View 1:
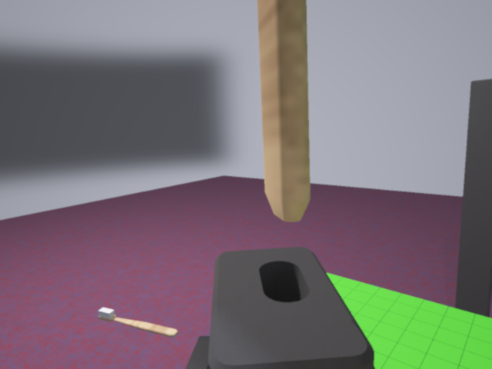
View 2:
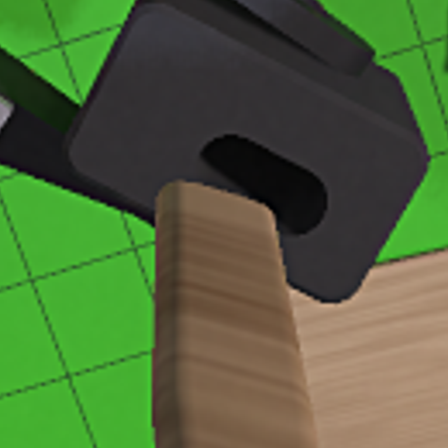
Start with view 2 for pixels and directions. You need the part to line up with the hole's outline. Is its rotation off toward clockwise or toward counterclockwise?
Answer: It's off toward counterclockwise.
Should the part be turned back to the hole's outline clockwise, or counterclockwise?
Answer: clockwise
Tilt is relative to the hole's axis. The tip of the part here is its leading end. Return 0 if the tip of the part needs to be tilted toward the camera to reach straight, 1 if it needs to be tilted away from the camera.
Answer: 1
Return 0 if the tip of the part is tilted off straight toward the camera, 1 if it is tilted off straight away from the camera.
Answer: 0
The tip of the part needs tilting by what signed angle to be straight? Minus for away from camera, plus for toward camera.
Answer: -2°
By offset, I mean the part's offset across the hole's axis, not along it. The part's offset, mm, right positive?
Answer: -5.4 mm
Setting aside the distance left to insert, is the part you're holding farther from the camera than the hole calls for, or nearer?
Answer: Nearer
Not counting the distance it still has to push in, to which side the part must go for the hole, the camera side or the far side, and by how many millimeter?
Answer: To the far side, 2.4 mm.
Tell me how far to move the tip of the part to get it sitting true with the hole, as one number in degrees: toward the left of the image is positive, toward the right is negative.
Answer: -4°
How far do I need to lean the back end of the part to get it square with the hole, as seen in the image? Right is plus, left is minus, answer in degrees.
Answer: -4°
